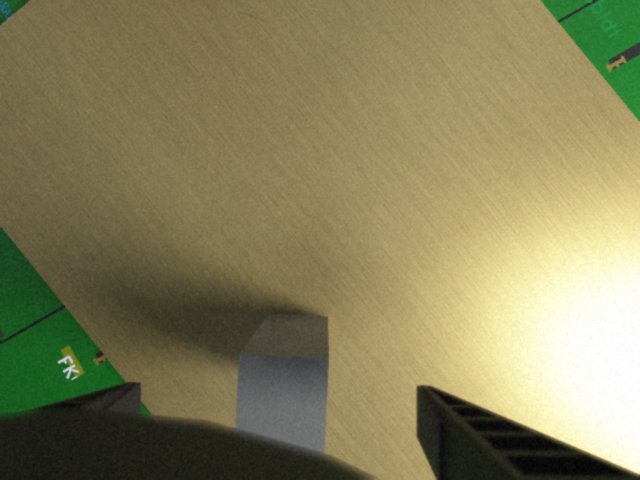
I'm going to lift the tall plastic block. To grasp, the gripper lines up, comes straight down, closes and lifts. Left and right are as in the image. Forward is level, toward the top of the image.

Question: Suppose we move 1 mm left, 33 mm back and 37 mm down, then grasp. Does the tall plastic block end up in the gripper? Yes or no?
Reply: No

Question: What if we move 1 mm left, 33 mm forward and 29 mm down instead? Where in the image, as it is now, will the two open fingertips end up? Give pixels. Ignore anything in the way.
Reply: (172, 287) and (395, 289)

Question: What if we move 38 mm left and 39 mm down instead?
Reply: (92, 365) and (298, 367)
